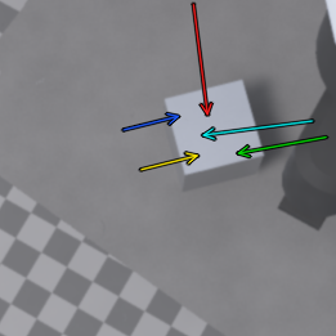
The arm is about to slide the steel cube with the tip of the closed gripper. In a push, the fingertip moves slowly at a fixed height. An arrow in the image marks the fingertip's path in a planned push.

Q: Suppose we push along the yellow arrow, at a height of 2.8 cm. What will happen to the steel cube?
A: It slides, and turns counterclockwise by about 20° (seen from above).
